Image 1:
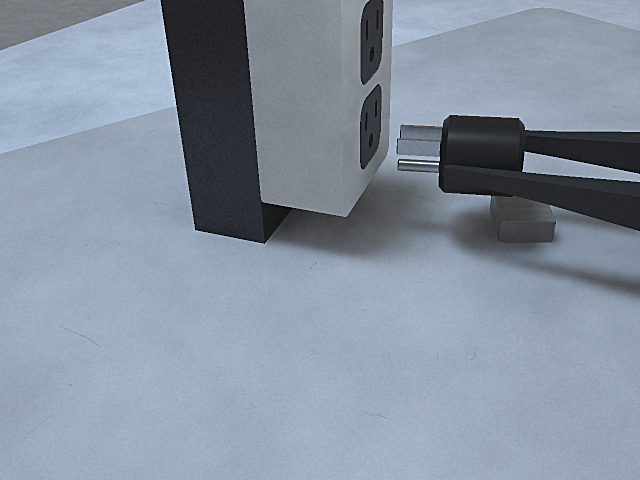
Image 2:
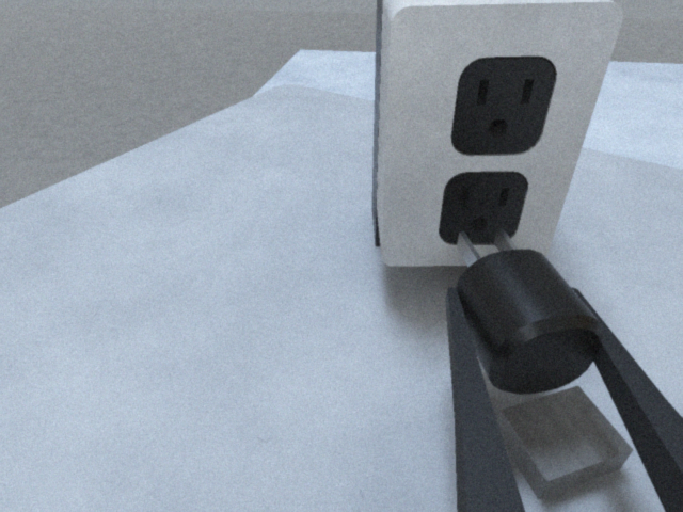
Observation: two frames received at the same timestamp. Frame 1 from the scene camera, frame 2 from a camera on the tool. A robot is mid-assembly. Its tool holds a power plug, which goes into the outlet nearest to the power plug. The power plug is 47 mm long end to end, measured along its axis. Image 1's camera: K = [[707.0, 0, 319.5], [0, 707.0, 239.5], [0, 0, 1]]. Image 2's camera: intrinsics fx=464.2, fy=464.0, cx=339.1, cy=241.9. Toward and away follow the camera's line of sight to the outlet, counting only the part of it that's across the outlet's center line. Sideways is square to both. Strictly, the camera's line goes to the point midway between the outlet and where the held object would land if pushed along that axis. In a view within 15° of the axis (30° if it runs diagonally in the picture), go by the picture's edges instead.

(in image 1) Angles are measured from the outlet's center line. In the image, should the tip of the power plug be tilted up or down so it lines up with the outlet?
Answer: up

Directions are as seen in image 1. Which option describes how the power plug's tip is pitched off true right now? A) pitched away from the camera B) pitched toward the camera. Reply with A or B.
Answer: B

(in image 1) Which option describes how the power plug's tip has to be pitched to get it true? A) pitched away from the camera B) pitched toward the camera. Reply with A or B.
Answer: A

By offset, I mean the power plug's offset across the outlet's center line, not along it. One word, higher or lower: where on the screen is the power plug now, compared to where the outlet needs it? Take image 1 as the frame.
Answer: lower
